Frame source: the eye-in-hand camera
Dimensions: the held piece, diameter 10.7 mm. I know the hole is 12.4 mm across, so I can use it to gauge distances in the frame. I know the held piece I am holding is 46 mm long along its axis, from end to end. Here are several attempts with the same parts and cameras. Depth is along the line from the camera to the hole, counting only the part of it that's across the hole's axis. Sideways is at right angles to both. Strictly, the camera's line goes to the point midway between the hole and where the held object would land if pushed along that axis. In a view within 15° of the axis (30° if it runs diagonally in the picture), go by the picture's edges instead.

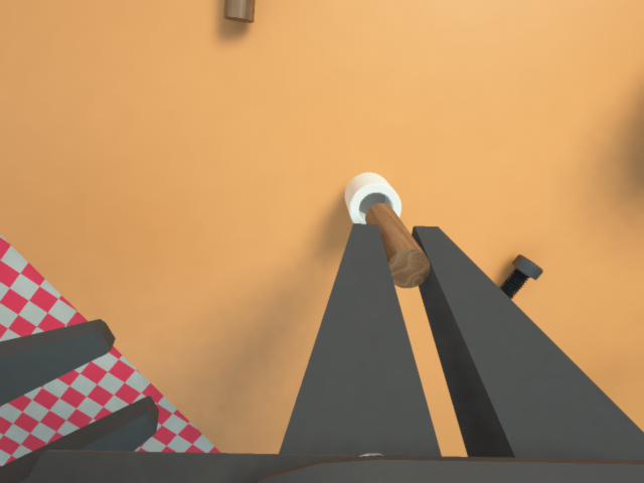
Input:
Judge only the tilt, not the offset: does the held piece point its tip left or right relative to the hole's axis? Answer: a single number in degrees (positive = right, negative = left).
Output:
0

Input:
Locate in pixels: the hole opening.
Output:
[375, 209]

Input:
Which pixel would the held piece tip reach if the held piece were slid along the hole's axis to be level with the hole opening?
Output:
[376, 210]

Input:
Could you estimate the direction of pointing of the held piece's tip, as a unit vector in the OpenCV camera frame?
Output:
[-0.02, -0.33, 0.94]

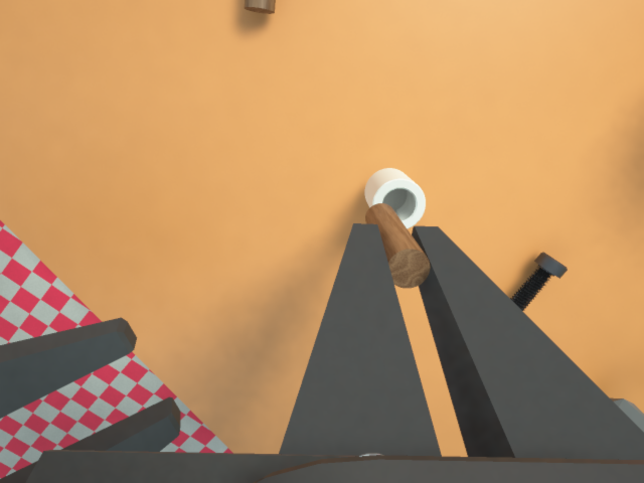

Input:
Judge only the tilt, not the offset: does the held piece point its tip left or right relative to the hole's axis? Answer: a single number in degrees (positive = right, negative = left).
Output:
0

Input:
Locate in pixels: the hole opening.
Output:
[399, 205]

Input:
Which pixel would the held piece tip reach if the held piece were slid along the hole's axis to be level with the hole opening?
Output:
[377, 212]

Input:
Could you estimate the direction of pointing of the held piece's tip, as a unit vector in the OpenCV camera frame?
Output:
[-0.02, -0.33, 0.94]

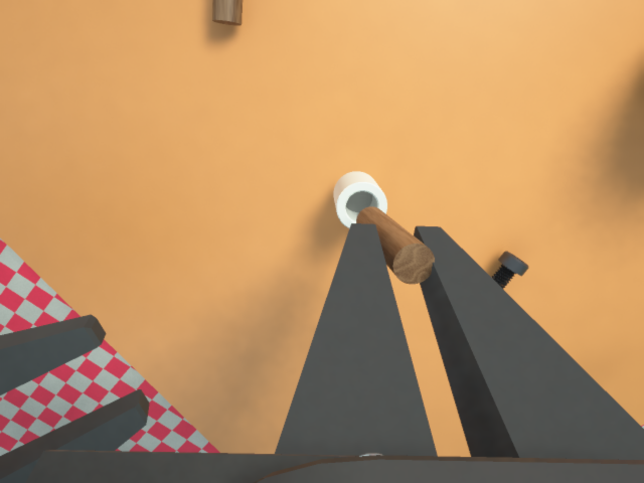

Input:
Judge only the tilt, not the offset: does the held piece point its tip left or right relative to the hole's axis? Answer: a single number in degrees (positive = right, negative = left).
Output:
-7

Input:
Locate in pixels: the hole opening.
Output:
[362, 207]

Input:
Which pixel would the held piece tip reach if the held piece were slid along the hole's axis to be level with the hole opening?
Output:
[365, 210]

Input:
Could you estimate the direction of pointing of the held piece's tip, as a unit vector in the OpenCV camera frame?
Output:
[-0.12, -0.27, 0.95]

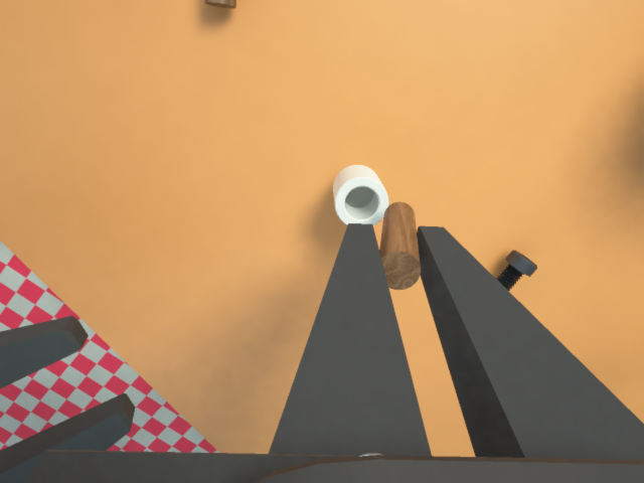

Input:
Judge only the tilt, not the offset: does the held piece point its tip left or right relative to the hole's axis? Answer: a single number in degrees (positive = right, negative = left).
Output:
9

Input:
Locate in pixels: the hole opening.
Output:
[361, 203]

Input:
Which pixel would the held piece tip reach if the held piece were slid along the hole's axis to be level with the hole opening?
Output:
[395, 210]

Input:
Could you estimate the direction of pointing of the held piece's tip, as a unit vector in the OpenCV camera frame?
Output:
[0.17, -0.35, 0.92]

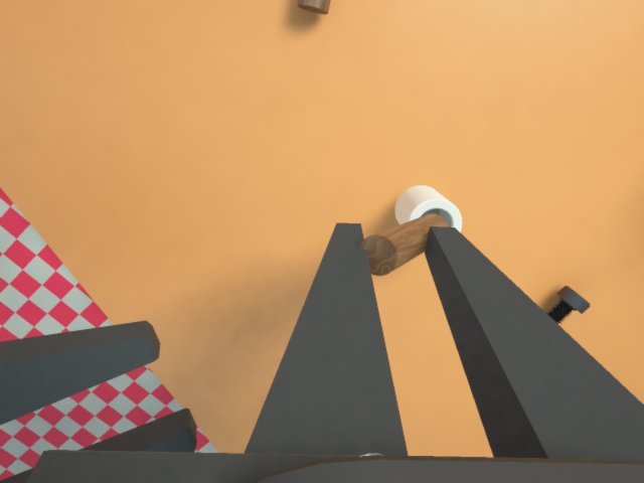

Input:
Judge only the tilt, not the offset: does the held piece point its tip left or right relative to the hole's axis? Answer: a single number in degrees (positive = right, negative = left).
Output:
33

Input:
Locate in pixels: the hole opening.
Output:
[434, 226]

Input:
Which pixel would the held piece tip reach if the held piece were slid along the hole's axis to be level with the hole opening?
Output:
[429, 226]

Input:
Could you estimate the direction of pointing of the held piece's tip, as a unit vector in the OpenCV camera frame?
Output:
[0.52, -0.17, 0.84]

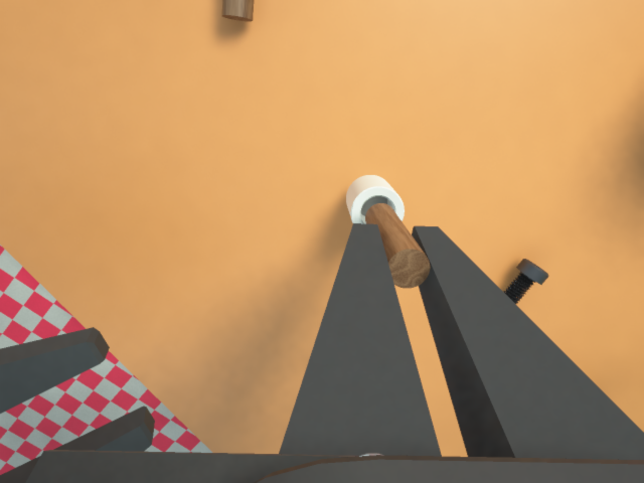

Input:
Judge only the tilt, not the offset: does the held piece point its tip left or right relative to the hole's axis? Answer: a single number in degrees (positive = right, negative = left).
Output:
0

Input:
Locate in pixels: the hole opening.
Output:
[377, 213]

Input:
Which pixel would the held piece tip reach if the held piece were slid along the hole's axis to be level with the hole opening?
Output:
[377, 213]

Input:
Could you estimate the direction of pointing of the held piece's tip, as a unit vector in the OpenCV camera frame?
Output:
[-0.02, -0.33, 0.94]
